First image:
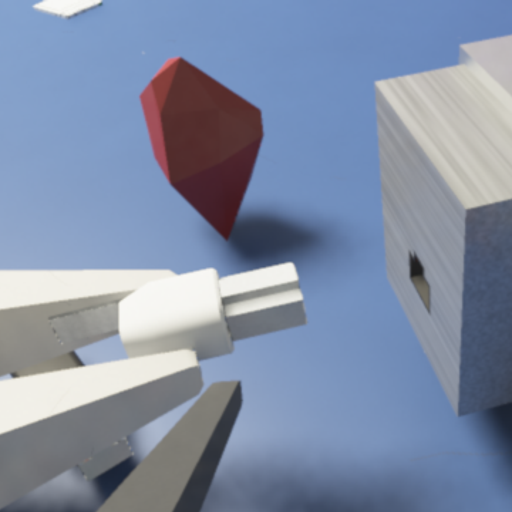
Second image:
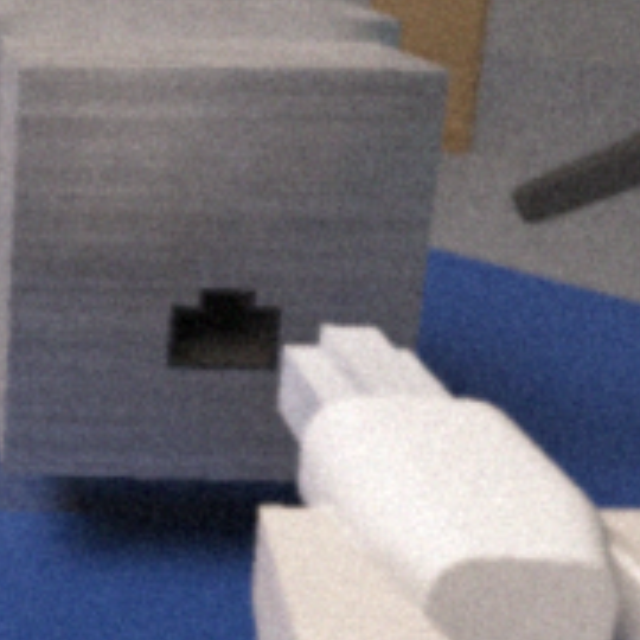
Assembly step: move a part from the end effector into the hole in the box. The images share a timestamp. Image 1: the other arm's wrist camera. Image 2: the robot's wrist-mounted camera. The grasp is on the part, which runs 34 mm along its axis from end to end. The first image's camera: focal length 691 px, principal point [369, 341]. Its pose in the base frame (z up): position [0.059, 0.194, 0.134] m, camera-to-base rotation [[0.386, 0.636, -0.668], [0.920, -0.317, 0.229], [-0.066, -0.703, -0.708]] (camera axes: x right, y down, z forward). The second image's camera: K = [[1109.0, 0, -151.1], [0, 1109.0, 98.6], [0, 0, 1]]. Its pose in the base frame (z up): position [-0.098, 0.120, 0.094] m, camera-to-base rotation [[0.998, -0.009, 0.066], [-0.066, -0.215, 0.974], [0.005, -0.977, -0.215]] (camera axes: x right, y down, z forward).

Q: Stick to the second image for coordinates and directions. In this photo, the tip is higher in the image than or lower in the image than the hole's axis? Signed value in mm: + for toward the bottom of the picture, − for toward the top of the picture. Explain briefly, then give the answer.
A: Tip at [341, 378], hole at [223, 337]
Gap along the axis ≈ 26.1 mm
Pushed straight in, it lands at [256, 278]
Its miss has a component of 60.0 px toward the top of the picture
Scale that way ≈ 7.75 px/mm
Offset = 60.0 / 7.75 = 7.7 mm
=> -7.7
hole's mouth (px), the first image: [419, 281]
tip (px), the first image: [300, 292]
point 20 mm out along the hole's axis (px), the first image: [329, 304]
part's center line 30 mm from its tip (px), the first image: [148, 327]
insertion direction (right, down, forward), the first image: [0.96, -0.25, 0.16]
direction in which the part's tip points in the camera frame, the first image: [0.97, -0.23, 0.12]
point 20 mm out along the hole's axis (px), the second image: [279, 419]
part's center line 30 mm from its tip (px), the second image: [490, 576]
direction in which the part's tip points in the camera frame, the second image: [0.08, -0.23, 0.97]
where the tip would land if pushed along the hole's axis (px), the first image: [424, 262]
